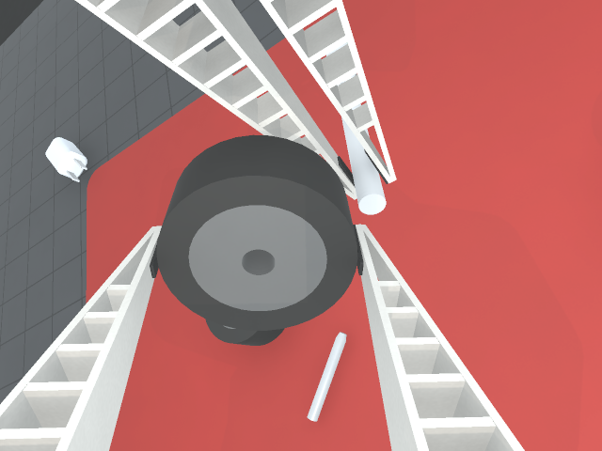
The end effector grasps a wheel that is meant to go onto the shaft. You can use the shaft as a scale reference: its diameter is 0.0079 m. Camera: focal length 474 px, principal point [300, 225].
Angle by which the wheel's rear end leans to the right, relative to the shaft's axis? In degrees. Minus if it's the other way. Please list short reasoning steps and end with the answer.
Leading end at [261, 213]
20 mm back along its center line: [258, 259]
If it were straight, that would be at [259, 267]
The difference has a component of 1.0 px to the right
At about 4.03 px/mm, that's 1.0 / 4.03 = 0.2 mm
Its rear end leans asin(0.2 / 20) = 1° that way, so its leading end points to the left
Final answer: 1
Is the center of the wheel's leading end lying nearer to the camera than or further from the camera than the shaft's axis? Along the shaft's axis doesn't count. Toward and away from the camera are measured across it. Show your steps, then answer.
Leading end at [261, 213], shaft at [372, 204]
Gap along the axis ≈ 3.8 mm
Pushed straight on, it lands at [261, 204]
Its miss has a component of 10.5 px nearer to the camera
Scale that way ≈ 2.61 px/mm
Offset = 10.5 / 2.61 = 4.0 mm
Final answer: Nearer
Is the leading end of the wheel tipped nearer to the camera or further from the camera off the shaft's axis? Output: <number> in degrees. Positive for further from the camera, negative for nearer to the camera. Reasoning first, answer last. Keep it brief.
If it were straight, the wheel would be seen about 42° from end-on
It's seen about 34° from end-on
Its rear end leans 42 - 34 = 8° nearer to the camera, so its leading end points further from the camera
Final answer: 8
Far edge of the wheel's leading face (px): [273, 278]
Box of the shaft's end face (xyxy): [358, 194, 386, 214]
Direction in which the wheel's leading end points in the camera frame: [-0.04, -0.58, 0.81]
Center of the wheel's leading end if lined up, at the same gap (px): [374, 213]
